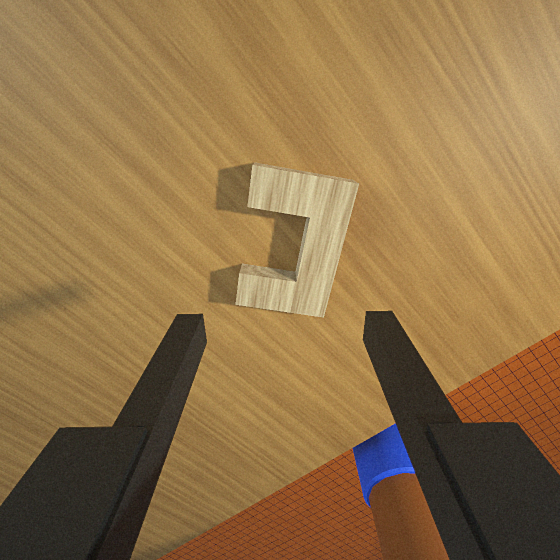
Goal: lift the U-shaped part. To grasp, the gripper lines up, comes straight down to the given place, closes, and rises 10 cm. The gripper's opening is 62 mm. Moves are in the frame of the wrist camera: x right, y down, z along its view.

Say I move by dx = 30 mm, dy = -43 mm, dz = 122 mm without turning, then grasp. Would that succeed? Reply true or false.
true

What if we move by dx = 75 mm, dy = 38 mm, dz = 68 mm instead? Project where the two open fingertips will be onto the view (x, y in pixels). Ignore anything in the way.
(354, 373) and (456, 371)

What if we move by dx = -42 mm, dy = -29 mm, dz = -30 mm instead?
(38, 244) and (247, 240)

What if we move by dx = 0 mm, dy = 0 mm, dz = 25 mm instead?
(218, 318) and (349, 316)

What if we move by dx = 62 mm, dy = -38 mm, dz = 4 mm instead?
(360, 232) and (514, 229)
